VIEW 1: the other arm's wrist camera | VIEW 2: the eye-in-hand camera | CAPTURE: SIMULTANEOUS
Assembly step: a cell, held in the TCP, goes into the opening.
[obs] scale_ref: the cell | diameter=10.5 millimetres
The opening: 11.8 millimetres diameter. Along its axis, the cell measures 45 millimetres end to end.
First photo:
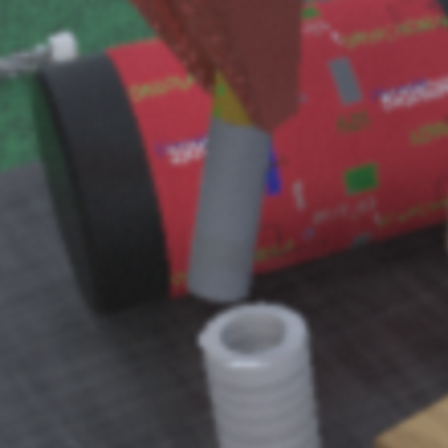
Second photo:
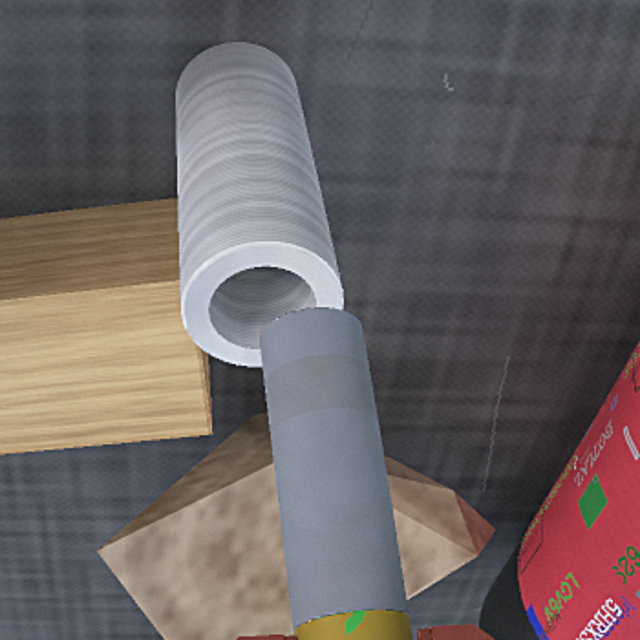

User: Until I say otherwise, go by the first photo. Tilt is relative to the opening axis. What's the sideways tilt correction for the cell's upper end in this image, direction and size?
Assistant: Left, 16°
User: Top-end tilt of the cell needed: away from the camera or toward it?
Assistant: The top end needs tilting 10° toward the camera.
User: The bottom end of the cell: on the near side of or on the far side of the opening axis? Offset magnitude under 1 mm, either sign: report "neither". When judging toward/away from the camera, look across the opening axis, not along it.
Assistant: Far side
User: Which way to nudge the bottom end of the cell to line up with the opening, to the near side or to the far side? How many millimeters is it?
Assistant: Near side, 2.3 mm
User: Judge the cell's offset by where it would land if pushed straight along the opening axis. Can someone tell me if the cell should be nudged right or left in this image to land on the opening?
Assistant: It should be nudged right.
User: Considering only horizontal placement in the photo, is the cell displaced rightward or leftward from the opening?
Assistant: It's displaced leftward.
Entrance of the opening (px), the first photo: (253, 332)
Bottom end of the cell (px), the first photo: (217, 290)
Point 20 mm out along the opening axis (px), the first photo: (239, 233)
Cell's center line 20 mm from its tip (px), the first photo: (233, 178)
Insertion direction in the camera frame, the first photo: [0.07, 0.86, 0.51]
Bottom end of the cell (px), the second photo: (310, 332)
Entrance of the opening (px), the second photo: (262, 309)
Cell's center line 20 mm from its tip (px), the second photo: (336, 517)
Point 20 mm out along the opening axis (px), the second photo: (278, 444)
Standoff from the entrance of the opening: 8.2 mm
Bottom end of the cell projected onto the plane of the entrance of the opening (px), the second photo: (301, 281)
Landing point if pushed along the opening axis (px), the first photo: (223, 329)
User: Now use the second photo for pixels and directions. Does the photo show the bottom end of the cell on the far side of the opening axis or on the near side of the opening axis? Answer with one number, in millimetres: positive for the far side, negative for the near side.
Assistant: -3.0
